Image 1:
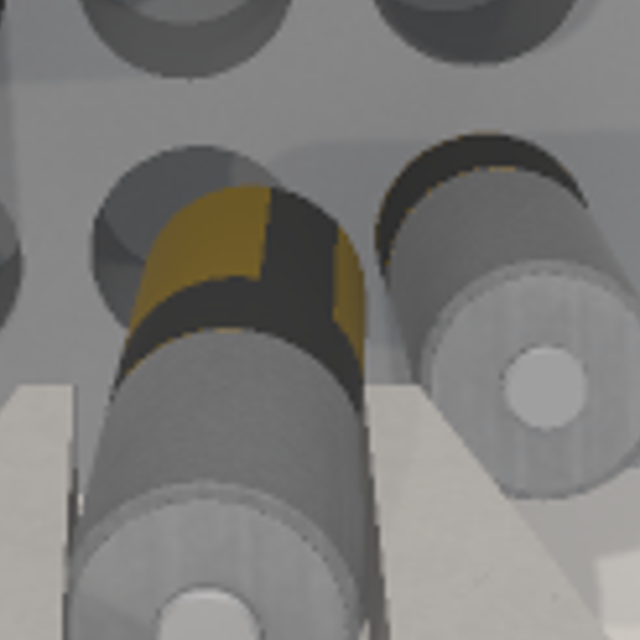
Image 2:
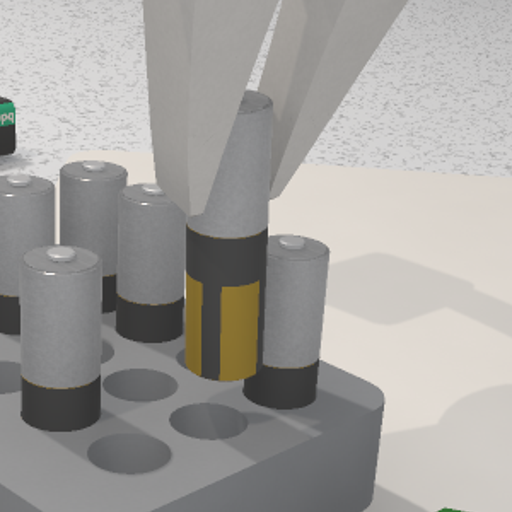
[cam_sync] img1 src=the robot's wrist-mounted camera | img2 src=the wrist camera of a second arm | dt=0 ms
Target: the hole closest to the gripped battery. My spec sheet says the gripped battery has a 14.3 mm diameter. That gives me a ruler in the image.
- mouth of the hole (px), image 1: (198, 251)
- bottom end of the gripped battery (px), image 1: (253, 291)
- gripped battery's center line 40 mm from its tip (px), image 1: (219, 543)
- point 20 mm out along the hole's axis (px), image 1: (202, 342)
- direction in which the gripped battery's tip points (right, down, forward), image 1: [0.07, -0.19, 0.98]
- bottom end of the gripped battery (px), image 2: (224, 363)
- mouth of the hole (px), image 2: (208, 421)
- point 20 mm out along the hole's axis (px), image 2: (214, 322)
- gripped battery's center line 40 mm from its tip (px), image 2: (228, 156)
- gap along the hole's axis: 10.8 mm
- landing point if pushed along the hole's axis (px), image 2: (220, 415)
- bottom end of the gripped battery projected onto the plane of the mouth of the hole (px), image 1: (248, 245)
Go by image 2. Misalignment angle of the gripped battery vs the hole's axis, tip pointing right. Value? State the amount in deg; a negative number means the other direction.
+2
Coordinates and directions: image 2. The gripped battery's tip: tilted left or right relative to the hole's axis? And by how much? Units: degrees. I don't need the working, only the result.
right, 2°
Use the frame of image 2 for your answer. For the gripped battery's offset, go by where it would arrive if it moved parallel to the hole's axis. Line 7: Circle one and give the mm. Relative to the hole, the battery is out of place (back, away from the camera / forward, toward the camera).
Back, away from the camera, 2.6 mm
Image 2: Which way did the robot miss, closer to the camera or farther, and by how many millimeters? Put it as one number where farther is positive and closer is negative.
+2.6 mm
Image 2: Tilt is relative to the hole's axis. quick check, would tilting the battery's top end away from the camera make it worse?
no
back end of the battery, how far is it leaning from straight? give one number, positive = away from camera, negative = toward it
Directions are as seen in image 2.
-4°
